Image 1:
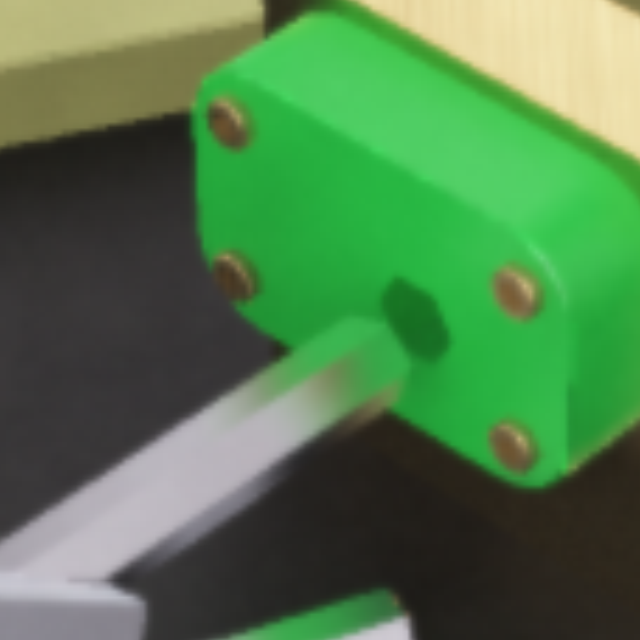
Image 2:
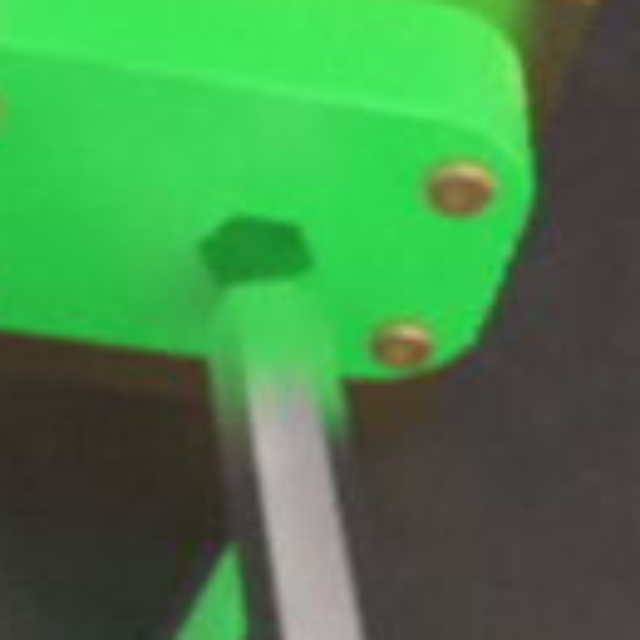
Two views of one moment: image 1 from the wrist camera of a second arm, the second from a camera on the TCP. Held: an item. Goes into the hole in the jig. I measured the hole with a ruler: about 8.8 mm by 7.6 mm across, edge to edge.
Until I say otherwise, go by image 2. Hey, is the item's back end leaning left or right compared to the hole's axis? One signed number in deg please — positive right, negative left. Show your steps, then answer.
Leading end at [265, 317]
20 mm back along its center line: [301, 534]
If it were straight, that would be at [253, 564]
The difference has a component of 45.1 px right
At about 16.49 px/mm, that's 45.1 / 16.49 = 2.7 mm
Its back end leans asin(2.7 / 20) = 8° that way, so its leading end points left
So: 8
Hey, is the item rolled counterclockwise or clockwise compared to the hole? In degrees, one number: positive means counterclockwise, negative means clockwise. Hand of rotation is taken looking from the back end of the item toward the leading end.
13
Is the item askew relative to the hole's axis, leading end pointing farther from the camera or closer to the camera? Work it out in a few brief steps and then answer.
Leading end at [265, 317]
20 mm back along its center line: [301, 534]
If it were straight, that would be at [253, 564]
The difference has a component of 26.2 px closer to the camera
At about 9.24 px/mm, that's 26.2 / 9.24 = 2.8 mm
Its back end leans asin(2.8 / 20) = 8° that way, so its leading end points farther from the camera
So: Farther
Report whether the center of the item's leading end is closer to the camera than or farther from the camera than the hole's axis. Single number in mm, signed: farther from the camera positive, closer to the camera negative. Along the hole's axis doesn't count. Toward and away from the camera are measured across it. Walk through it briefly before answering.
Image 2: leading end at [265, 317], hole at [256, 255]
Image 1: leading end at [376, 356], hole at [415, 320]
Let g be the gap along the axis, d the offset away from image 2's camera, and s the offset to the right in image 2
s ≈ 0.8 mm
In image 2 it looks 4.2 mm out along the axis: 0.73 g + 0.68 d = 4.2
In image 1 it looks 0.6 mm across the axis (down is positive): 0.74 d + 0.68 s = 0.6
Solving: g = 5.7 mm, d = 0.1 mm
So: 0.1
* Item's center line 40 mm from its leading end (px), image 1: [69, 561]
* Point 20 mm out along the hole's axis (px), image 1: [249, 435]
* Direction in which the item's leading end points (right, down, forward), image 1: [0.53, -0.42, 0.73]
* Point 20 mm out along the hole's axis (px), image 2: [244, 487]
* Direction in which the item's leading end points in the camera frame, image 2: [-0.17, -0.66, 0.73]
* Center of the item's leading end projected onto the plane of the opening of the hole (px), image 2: [267, 257]
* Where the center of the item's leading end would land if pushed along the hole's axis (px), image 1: [422, 324]
